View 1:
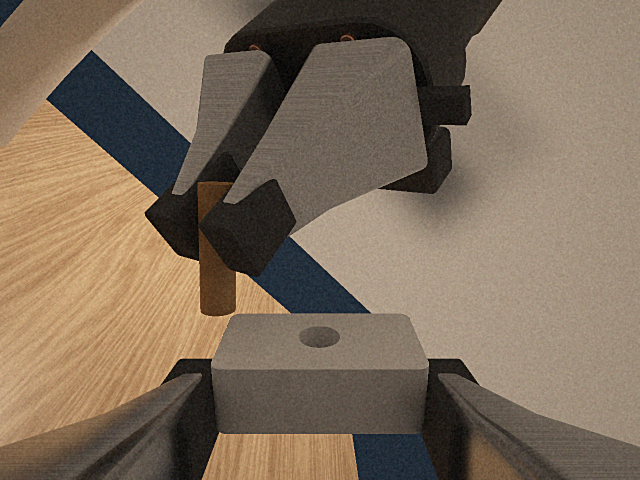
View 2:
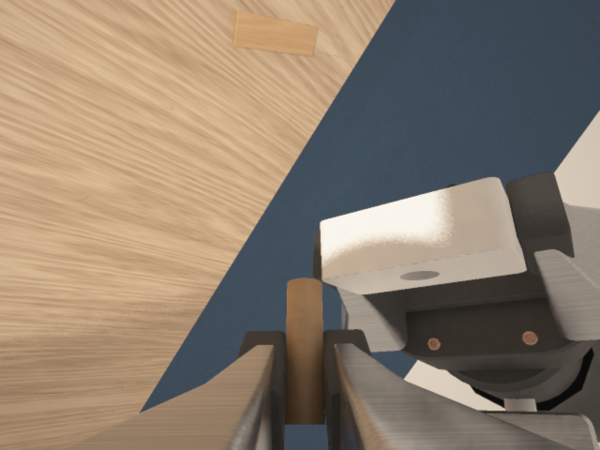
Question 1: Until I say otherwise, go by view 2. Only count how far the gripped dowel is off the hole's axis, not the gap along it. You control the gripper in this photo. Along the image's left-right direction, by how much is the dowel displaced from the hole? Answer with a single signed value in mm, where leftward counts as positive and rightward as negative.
+30.6 mm

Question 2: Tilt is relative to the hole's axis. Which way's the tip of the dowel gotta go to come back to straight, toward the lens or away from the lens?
Toward

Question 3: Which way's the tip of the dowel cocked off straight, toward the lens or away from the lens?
Away

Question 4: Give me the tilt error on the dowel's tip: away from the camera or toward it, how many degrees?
Away from the camera, 6°
